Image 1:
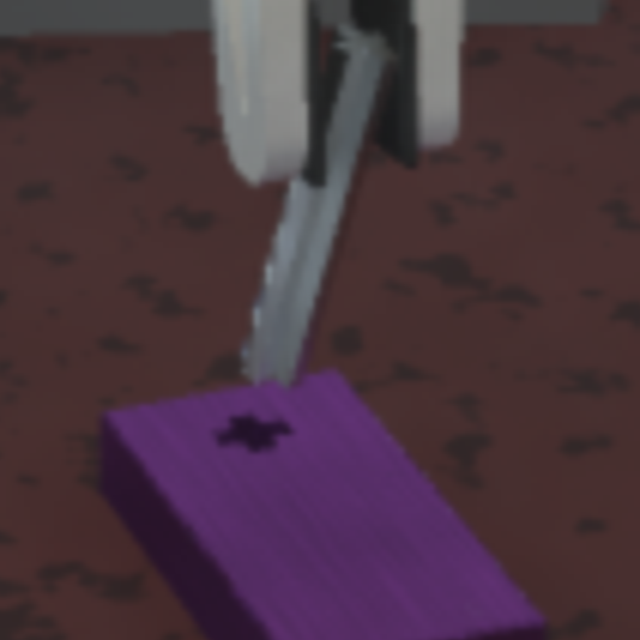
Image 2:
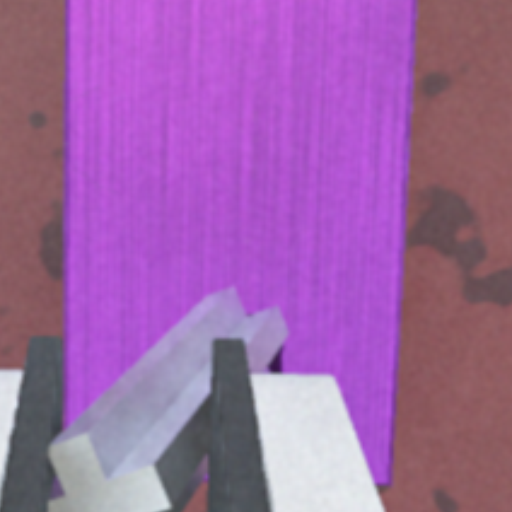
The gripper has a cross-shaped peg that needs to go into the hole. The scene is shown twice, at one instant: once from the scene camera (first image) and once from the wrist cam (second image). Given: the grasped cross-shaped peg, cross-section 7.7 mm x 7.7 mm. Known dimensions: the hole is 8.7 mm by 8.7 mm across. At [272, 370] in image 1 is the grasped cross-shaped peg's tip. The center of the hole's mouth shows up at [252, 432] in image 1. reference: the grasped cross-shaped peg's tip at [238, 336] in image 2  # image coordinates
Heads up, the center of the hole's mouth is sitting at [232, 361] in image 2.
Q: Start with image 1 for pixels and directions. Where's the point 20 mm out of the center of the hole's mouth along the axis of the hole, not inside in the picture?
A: [254, 278]

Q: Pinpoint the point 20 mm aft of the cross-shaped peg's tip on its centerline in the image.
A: [316, 216]

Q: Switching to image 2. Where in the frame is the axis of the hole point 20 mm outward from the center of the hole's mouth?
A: [241, 450]

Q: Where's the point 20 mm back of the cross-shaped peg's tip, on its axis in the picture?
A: [184, 401]

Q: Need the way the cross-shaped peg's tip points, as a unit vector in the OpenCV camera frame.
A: [0.24, -0.11, 0.96]

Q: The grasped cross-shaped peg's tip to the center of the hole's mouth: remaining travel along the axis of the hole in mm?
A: 11.1 mm

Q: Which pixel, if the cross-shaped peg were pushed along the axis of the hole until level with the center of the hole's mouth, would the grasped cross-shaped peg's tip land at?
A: [234, 296]

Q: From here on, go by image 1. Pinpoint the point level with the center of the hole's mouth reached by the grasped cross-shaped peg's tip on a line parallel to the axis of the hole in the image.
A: [270, 456]

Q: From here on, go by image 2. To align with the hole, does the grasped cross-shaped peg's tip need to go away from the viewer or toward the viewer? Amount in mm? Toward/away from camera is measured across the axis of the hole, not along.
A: 5.9 mm away

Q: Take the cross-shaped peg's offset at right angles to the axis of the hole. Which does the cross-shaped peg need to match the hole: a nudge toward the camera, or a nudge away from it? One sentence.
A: It needs a nudge away from the camera.

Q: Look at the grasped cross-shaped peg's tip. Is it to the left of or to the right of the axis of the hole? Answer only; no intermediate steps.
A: Right

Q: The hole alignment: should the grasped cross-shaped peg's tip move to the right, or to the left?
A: Left

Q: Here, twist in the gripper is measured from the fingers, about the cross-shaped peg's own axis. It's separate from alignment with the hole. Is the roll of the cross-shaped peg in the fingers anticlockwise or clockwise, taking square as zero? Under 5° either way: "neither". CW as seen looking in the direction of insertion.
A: Anticlockwise

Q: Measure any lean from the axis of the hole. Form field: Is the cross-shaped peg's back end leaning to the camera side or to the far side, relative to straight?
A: The back end leans 7° to the camera side.

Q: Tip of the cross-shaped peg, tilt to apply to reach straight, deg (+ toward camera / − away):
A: 7°

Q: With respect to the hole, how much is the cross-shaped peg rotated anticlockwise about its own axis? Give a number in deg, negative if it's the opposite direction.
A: 25

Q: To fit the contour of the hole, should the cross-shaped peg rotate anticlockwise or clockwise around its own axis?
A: Clockwise

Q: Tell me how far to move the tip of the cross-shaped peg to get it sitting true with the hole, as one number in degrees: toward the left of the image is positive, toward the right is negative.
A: 12°

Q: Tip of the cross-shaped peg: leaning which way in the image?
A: Right

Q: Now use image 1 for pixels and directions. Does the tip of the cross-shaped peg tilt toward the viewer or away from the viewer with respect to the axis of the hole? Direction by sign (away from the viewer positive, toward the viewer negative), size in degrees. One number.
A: 0

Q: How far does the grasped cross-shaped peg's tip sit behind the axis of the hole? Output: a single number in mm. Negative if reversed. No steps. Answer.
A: -5.5
